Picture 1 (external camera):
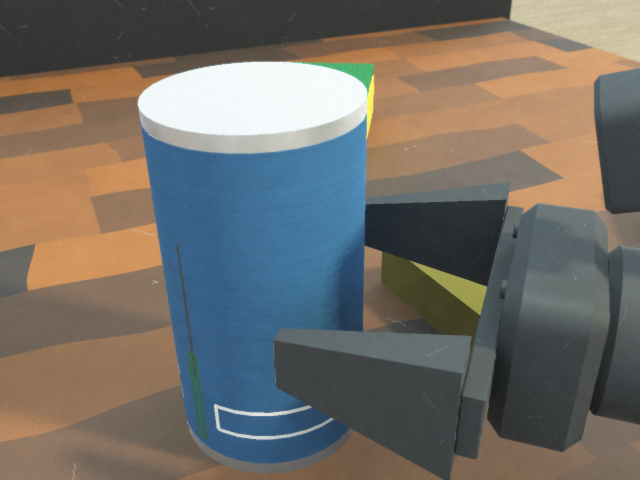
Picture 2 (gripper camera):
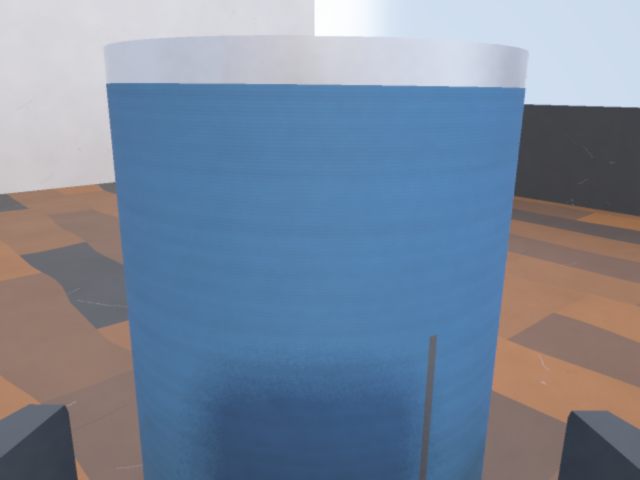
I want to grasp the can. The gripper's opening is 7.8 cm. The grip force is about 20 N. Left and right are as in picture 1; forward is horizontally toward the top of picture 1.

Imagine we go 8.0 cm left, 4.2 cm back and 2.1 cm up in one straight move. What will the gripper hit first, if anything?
The can
